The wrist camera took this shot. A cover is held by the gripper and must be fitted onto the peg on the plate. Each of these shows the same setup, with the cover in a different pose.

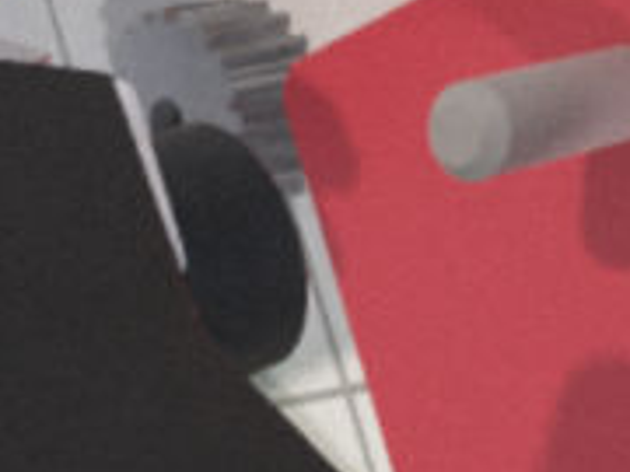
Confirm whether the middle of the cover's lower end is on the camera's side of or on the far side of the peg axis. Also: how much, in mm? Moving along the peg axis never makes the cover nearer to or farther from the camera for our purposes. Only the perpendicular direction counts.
Camera's side, 4.1 mm

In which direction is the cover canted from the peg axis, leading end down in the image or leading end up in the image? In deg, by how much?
Up, 5 degrees

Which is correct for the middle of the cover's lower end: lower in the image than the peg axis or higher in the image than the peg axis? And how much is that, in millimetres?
Lower, 4.1 mm

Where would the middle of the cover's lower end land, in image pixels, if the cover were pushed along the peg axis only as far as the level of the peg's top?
(502, 171)

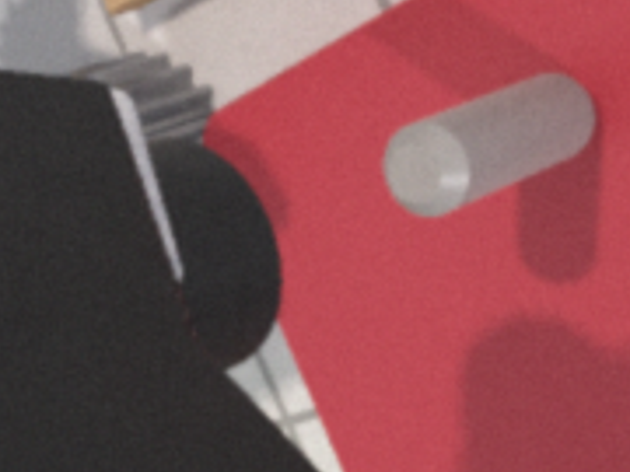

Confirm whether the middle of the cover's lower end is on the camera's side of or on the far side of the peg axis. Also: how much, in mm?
Far side, 0.8 mm

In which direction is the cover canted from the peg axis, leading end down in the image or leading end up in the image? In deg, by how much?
Up, 1 degree

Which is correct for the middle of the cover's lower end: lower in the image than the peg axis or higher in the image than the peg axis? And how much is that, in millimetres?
Higher, 1.0 mm

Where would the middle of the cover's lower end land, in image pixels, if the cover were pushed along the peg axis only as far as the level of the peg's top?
(402, 167)

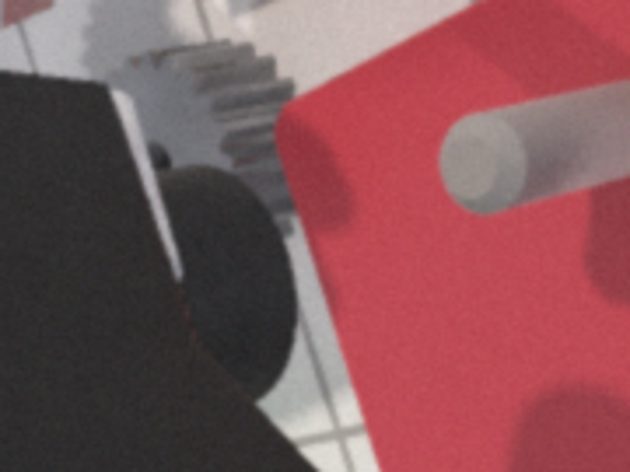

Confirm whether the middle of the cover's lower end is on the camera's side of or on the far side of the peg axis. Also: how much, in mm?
Far side, 2.5 mm

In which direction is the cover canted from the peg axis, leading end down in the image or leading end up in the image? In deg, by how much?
Down, 2 degrees

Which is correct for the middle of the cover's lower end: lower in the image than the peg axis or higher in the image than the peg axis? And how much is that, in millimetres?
Lower, 4.2 mm

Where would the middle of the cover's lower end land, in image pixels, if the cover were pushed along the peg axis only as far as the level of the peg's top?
(456, 219)

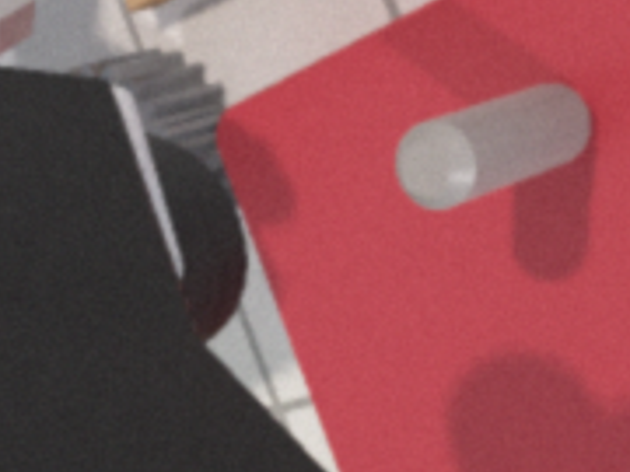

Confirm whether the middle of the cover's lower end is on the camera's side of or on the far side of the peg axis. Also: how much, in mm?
Far side, 1.0 mm

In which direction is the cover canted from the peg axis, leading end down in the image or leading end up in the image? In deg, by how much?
Up, 8 degrees

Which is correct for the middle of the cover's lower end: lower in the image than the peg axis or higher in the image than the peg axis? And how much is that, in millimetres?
Higher, 1.9 mm

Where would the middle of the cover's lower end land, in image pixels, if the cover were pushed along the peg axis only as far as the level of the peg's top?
(410, 153)

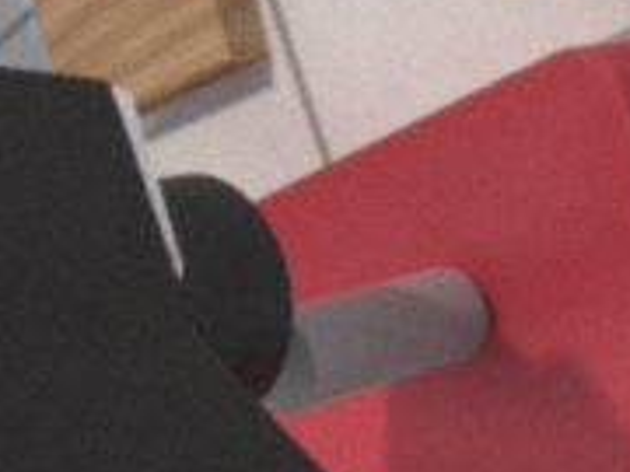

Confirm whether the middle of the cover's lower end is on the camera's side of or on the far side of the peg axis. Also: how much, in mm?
Camera's side, 4.9 mm

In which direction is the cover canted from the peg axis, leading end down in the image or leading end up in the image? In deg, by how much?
Down, 1 degree

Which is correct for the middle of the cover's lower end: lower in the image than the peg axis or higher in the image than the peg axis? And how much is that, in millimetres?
Higher, 7.0 mm

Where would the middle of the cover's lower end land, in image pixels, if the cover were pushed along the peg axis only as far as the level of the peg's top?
(278, 277)

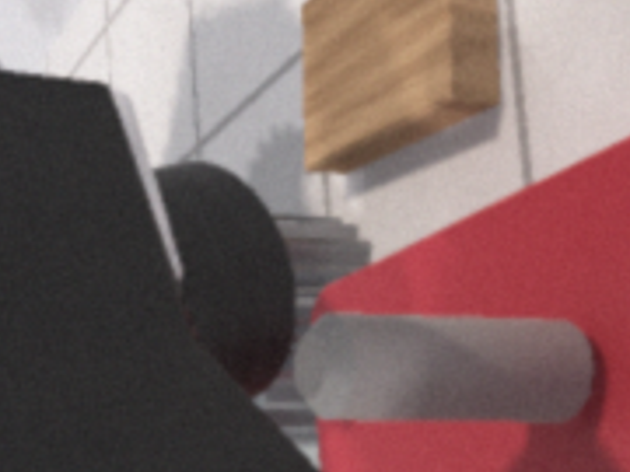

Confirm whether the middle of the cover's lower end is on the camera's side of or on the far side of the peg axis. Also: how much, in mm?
Camera's side, 2.8 mm

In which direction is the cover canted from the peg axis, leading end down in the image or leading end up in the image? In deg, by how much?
Up, 13 degrees

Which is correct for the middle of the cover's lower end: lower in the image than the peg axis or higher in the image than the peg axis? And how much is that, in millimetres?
Higher, 6.4 mm

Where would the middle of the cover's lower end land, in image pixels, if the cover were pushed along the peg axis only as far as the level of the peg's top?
(329, 287)

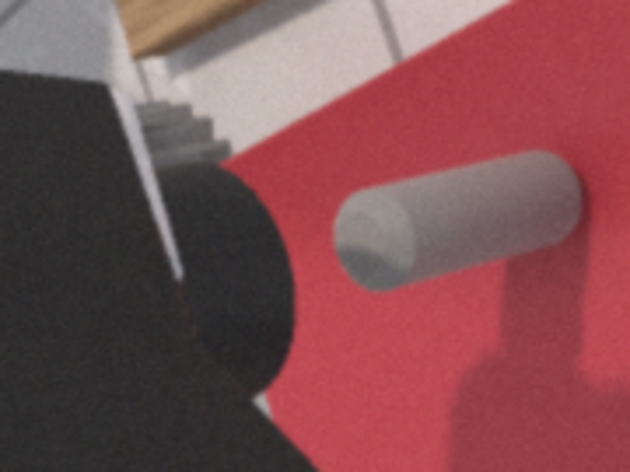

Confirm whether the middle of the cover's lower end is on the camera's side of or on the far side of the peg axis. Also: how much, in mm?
0.0 mm

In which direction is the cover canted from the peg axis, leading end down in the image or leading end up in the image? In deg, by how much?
0 degrees

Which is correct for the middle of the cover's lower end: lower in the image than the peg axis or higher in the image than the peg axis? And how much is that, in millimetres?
0.0 mm

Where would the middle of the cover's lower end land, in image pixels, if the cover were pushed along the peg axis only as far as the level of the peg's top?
(359, 244)
